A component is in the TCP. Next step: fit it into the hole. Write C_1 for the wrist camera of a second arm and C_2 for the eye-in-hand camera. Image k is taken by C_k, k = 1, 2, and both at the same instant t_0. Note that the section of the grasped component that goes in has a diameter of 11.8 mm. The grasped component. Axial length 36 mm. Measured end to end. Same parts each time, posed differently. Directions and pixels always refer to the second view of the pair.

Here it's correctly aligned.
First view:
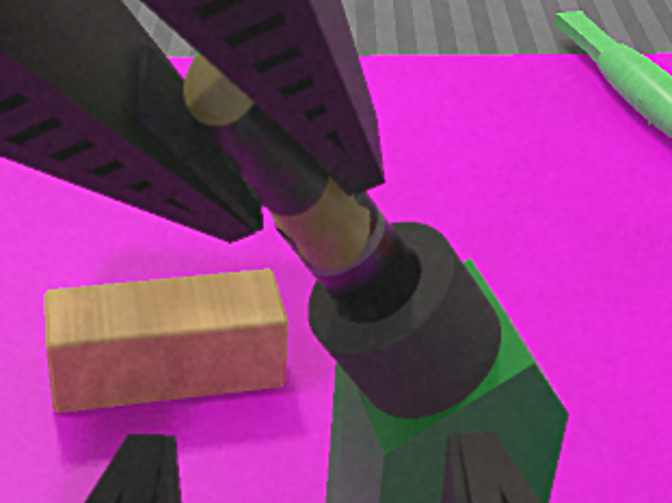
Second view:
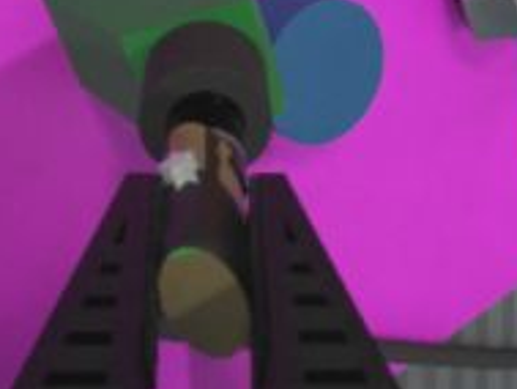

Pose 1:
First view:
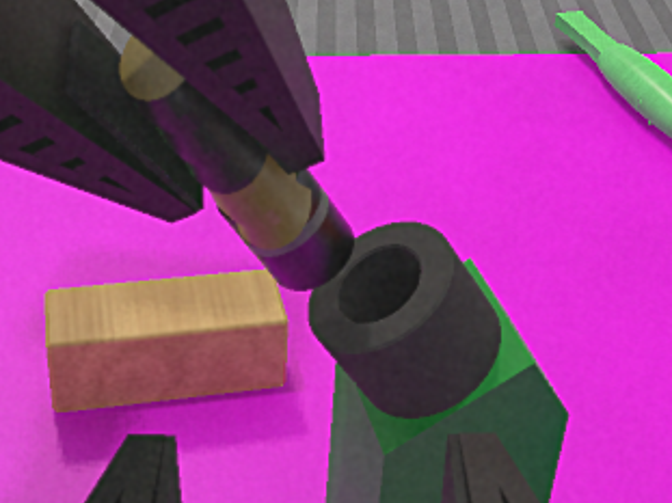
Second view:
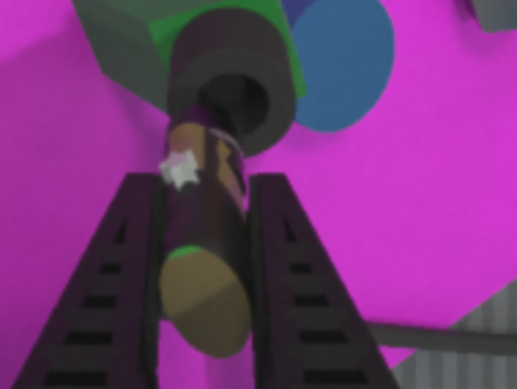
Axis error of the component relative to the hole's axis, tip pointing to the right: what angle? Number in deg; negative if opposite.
0
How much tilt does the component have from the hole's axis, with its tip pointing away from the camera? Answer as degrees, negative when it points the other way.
0
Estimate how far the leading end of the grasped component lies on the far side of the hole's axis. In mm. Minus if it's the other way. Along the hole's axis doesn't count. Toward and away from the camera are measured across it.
-0.4
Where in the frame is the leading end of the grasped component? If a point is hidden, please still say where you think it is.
(203, 133)
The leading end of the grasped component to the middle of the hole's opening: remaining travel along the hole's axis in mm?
8.1 mm

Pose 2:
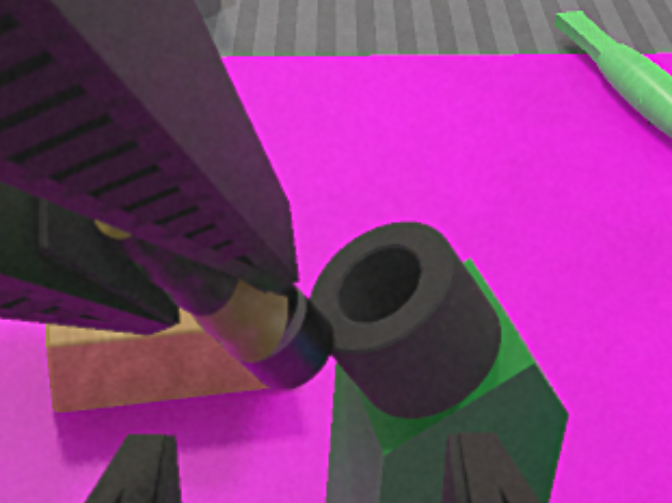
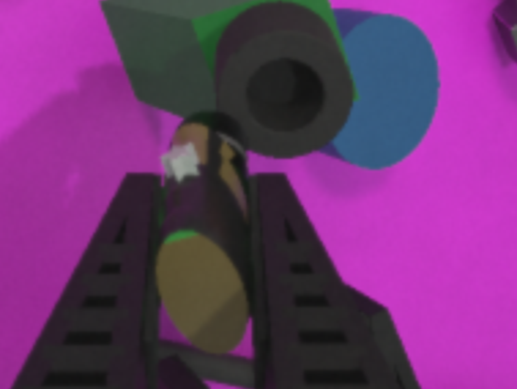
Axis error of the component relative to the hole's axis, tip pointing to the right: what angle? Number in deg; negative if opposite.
2
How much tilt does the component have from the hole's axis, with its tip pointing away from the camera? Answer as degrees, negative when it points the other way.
-3
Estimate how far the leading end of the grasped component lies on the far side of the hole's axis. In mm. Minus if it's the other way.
6.2
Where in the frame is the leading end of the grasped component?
(210, 142)
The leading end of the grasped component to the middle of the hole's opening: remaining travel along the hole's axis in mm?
0.5 mm

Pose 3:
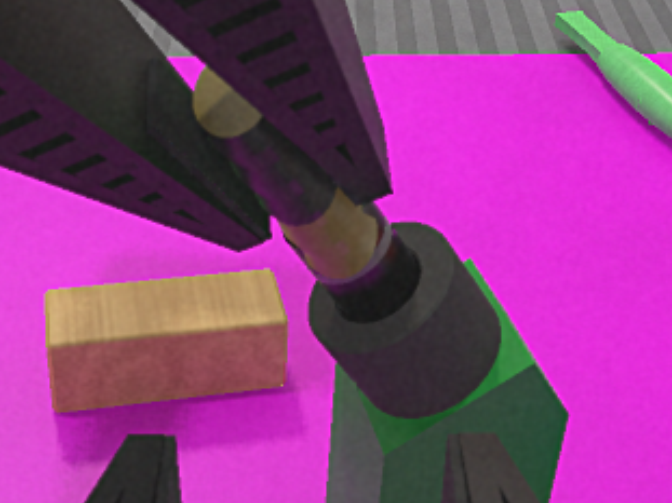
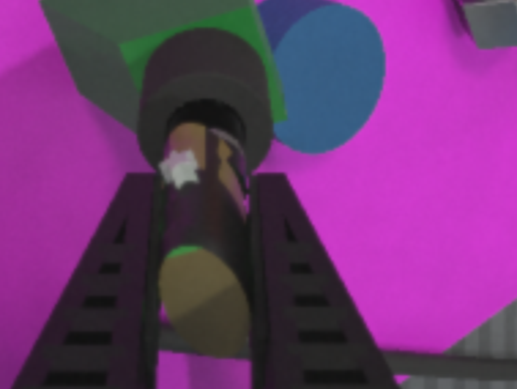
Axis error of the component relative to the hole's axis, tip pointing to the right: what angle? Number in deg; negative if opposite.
0
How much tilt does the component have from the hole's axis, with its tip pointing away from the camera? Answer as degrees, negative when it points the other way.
0
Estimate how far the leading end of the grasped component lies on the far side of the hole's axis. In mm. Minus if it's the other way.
-0.1
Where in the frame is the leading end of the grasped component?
(205, 134)
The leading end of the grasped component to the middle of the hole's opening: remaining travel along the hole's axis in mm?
0.2 mm
